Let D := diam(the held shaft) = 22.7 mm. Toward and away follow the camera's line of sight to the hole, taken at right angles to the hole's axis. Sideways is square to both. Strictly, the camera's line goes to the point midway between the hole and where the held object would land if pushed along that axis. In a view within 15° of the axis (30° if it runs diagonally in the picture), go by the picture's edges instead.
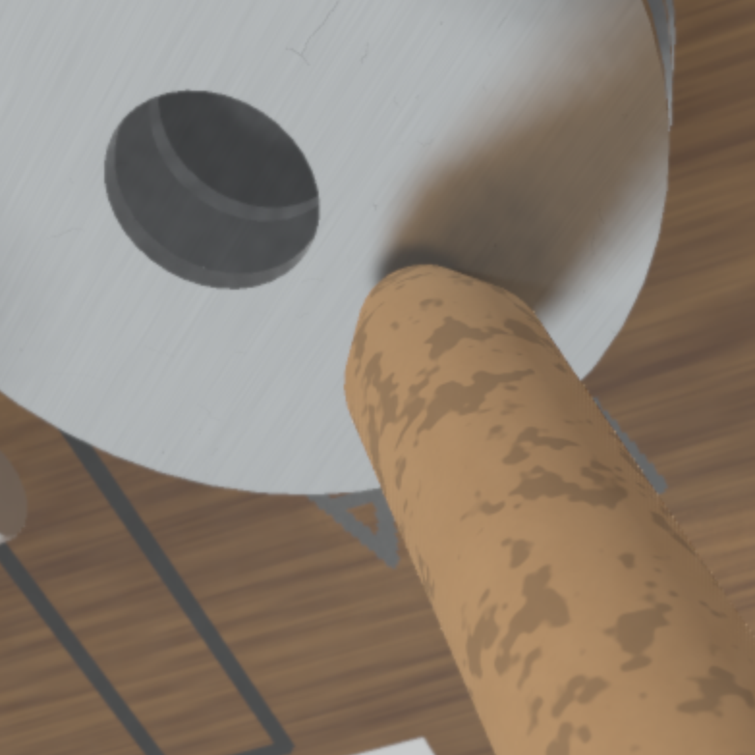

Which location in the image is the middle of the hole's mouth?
(212, 193)
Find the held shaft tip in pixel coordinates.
(421, 324)
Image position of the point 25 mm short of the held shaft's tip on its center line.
(478, 427)
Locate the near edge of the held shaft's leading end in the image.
(443, 267)
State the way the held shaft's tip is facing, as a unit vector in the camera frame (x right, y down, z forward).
[-0.38, -0.55, 0.75]
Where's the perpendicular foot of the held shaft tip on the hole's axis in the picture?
(206, 204)
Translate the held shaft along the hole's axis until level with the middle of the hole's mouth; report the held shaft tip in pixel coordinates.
(424, 312)
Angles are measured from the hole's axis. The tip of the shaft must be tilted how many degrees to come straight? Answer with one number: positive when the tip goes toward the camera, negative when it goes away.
+12°
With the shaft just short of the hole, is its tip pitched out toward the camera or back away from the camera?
Back away from the camera
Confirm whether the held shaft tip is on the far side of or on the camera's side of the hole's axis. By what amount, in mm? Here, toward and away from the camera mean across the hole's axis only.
2.5 mm to the far side
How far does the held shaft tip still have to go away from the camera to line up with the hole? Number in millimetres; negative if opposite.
-2.5
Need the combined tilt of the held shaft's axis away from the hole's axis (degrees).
21
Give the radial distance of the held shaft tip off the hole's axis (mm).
25.9
